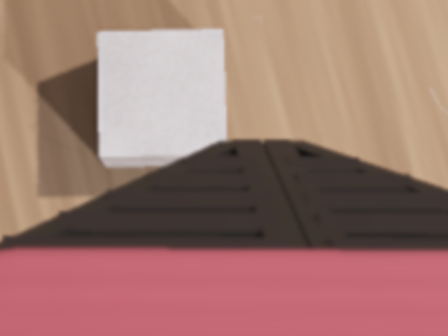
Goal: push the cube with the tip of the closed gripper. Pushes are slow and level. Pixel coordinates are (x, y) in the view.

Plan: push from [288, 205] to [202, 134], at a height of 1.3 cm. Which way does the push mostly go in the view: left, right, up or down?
left

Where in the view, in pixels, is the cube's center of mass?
[161, 101]

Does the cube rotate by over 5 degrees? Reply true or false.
false
